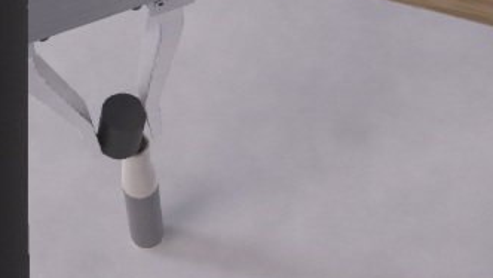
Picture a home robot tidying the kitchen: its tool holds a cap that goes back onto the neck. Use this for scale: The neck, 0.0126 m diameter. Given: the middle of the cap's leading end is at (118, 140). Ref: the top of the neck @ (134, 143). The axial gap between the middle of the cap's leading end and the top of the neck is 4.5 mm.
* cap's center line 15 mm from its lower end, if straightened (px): (115, 123)
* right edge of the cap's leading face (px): (140, 139)
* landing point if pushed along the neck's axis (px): (119, 146)
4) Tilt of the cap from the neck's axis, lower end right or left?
left
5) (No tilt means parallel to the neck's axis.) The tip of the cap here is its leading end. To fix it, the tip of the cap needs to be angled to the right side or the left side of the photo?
It needs to be angled to the right side.
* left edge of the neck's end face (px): (120, 146)
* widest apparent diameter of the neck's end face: 29 px
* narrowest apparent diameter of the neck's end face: 25 px
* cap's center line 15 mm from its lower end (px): (122, 121)
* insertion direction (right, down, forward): [0.05, 0.45, 0.89]
